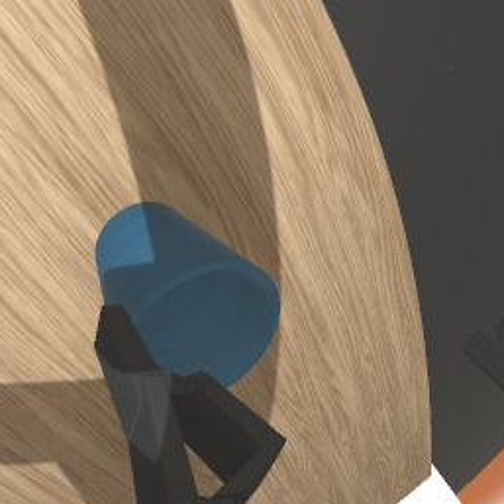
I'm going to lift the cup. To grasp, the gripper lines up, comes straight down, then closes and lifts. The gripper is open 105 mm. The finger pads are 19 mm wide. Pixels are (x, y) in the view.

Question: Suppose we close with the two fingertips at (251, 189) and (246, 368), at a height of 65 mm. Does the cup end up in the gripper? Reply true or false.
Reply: false
